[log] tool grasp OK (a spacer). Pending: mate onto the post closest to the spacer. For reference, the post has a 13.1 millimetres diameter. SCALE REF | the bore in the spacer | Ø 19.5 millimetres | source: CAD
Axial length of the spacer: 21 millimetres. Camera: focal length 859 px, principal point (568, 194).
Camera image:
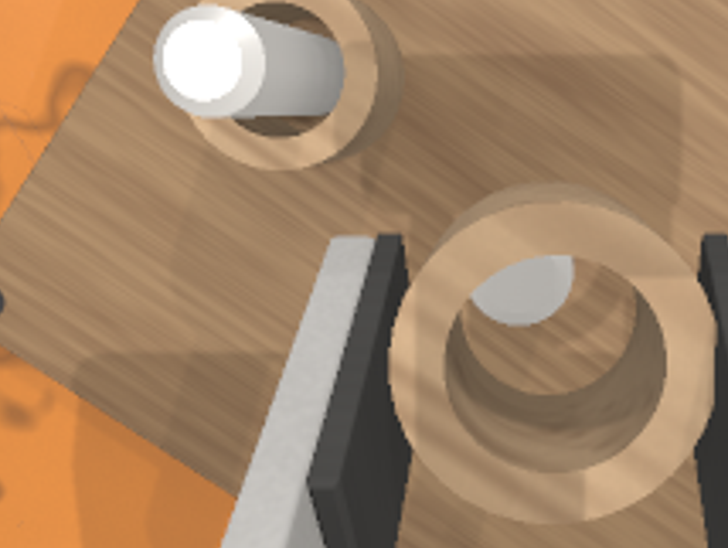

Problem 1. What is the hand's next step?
Swing the spacer's back end 3.0° left, pivoting on its leading end. Move the spacer 3.8 mm left and 2.8 mm up in the image. Then slide it straight on.

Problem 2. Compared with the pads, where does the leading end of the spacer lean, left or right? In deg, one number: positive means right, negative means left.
-3.0

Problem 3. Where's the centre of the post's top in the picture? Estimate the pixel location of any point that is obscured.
(517, 275)

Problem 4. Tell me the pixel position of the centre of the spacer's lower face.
(548, 309)

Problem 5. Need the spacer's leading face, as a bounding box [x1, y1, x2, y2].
[418, 181, 676, 434]

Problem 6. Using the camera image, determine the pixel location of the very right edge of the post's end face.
(556, 275)

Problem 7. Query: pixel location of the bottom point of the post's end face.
(517, 313)

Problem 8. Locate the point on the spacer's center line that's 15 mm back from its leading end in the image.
(553, 346)

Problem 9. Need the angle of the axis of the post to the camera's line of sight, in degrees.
11.6

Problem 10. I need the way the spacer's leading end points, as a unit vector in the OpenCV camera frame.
[-0.05, -0.10, 0.99]

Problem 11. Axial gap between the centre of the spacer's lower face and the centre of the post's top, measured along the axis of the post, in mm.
Can't tell exactly from nearly end-on: probably 1 to 12 mm. A side view would help.

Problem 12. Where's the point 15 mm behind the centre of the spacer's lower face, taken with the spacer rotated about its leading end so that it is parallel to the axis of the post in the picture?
(545, 346)

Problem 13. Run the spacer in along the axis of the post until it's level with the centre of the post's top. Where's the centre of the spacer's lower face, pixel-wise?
(549, 299)

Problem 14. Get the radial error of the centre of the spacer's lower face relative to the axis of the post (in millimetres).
4.7
